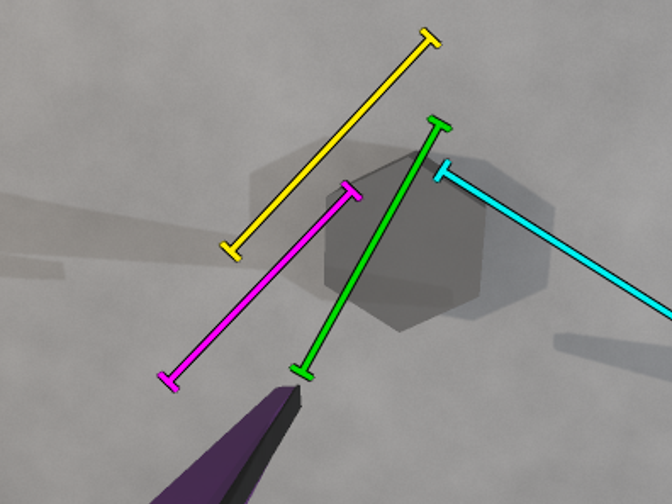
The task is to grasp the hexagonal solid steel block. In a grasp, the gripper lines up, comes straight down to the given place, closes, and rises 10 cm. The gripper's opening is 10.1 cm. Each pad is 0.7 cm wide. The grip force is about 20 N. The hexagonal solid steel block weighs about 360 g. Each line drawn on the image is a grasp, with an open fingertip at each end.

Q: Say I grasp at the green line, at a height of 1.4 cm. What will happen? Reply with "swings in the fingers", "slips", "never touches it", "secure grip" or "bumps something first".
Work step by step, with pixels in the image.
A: Open fingertips: [301, 372] and [439, 123]
Way in: clear.
The fingers overlap it by 0.5 cm from their tips.
Width at the pads: 5.1 cm
Once gripped, the pads press on it head-on.
Weight: about 360 g
Center of mass: [408, 239], 1.0 cm horizontally from the middle of where it's gripped
The pads can hold that.
Answer: secure grip
